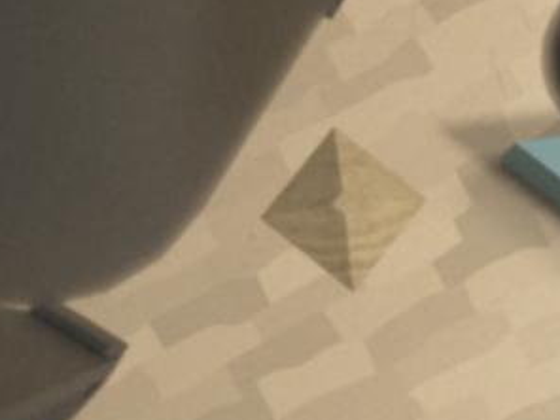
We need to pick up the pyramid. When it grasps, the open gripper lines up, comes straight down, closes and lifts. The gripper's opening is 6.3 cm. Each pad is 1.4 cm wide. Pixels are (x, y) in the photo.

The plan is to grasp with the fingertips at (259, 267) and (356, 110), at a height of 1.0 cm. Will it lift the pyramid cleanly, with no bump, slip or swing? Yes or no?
No
